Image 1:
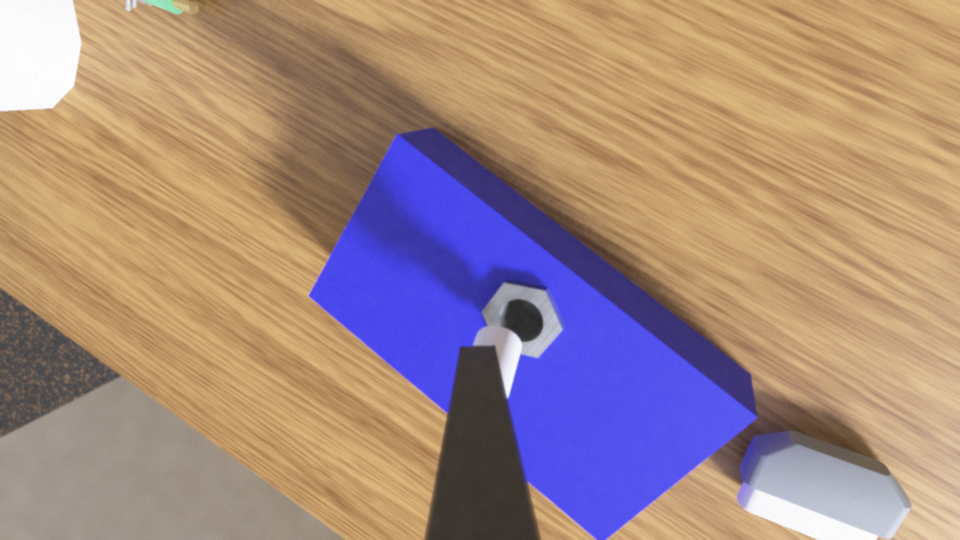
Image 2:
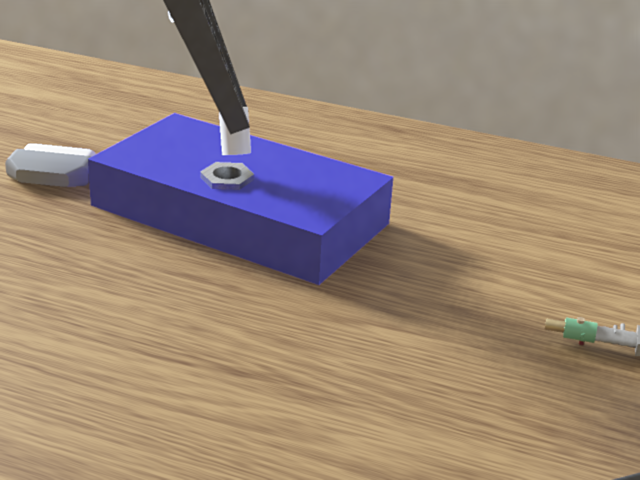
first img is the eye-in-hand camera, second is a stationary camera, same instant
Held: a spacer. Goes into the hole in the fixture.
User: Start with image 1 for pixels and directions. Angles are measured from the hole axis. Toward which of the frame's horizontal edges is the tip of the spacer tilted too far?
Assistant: Toward the top edge
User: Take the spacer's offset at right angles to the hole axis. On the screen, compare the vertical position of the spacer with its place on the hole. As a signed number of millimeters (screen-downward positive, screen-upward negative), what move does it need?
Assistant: -4 mm
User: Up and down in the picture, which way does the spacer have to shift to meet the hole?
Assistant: Up
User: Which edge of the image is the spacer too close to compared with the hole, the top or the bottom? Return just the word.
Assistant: bottom
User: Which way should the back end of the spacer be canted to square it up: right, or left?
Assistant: It should be canted left.
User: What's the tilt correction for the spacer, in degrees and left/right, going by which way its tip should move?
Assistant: 4.9° right
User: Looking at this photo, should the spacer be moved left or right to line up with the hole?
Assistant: It should be moved right.
